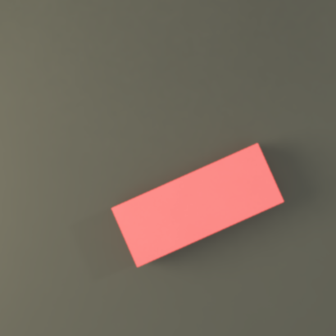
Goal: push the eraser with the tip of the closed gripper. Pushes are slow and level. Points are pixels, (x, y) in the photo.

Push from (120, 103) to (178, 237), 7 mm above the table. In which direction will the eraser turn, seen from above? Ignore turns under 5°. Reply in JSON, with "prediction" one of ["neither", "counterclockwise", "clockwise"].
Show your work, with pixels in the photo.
In the photo, it goes mostly down.
The center of mass is at (197, 204).
The push's line passes left of the center of mass.
Pushing down, left of the center of mass, turns it counterclockwise.
Answer: {"prediction": "counterclockwise"}
